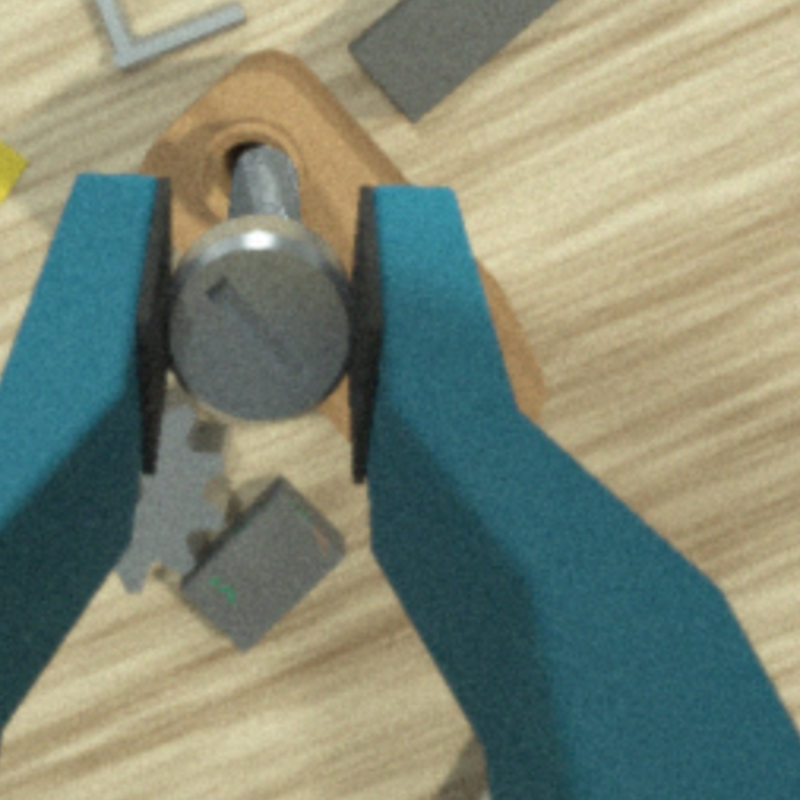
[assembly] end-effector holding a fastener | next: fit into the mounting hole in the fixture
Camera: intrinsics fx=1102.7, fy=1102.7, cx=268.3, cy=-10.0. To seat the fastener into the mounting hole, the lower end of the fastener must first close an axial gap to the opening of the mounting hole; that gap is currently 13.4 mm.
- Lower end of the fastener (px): (265, 178)
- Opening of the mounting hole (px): (249, 176)
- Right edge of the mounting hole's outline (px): (283, 177)
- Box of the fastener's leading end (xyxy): [233, 146, 297, 209]
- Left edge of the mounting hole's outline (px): (214, 176)
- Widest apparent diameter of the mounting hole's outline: 69 px
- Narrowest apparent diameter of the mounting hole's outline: 67 px
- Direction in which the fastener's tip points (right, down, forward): [0.01, -0.07, 1.00]
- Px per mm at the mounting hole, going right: 6.1
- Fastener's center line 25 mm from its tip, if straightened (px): (252, 218)
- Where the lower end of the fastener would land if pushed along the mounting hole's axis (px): (271, 160)
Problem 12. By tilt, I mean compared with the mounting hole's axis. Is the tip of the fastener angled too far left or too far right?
Too far left
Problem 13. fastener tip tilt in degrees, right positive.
-3
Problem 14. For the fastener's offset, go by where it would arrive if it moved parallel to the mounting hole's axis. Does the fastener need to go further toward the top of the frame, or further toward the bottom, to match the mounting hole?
Further toward the bottom
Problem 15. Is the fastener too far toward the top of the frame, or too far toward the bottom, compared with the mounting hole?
Too far toward the top
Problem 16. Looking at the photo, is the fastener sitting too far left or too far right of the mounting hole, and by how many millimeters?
Too far right, 3.6 mm
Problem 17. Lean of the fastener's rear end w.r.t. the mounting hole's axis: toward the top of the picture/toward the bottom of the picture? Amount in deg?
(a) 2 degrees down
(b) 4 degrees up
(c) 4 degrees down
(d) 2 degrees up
a
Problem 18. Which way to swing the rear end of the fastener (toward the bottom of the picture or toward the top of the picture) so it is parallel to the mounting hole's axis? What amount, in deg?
Up, 2 degrees
